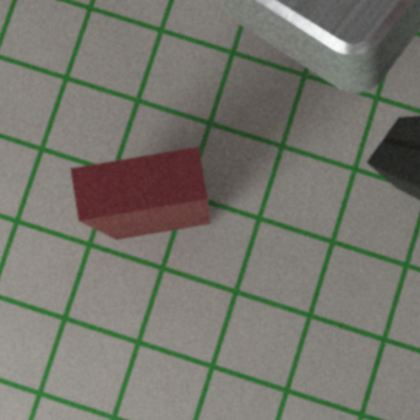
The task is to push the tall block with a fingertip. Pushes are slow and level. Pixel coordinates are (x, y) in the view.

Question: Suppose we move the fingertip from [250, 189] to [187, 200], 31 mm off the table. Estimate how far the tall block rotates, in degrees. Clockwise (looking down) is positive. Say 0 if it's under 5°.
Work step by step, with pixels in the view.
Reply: In the view, it goes mostly left.
The center of mass is at [151, 200]. Projected to the push's height, it's at [155, 206].
The push's line passes through the center of mass.
Pushing left, through the center of mass, slides it with almost no turn.
Answer: 0
